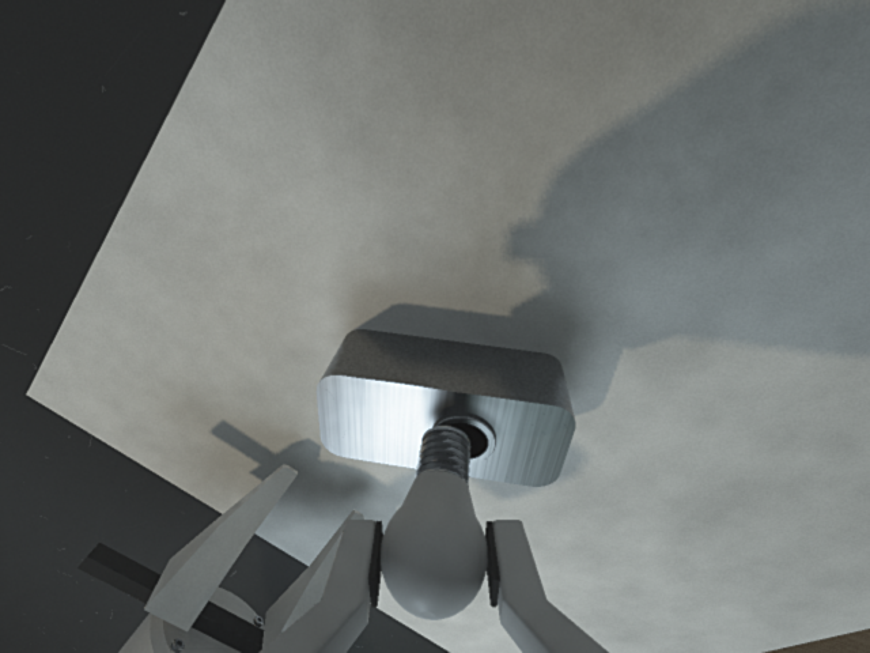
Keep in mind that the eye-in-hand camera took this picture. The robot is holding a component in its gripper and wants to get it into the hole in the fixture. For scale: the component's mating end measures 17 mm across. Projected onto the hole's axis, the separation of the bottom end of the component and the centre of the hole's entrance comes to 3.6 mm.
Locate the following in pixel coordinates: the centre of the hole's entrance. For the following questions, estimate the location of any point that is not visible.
(462, 441)
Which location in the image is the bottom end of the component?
(445, 440)
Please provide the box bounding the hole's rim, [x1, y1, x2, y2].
[437, 422, 488, 459]
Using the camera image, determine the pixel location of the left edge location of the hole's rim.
(437, 438)
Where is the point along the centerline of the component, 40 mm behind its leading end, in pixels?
(431, 572)
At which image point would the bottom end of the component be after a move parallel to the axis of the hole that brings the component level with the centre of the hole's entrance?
(446, 432)
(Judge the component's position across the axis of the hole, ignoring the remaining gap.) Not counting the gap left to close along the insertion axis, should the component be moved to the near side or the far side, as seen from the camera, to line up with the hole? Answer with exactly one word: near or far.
far
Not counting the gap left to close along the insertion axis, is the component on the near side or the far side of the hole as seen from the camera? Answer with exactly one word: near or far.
near
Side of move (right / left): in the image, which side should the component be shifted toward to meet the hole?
Right
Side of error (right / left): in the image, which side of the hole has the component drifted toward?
Left
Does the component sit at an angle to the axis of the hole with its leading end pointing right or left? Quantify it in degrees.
left, 1.0°
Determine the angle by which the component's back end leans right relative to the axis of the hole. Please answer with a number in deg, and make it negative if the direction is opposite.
1.0
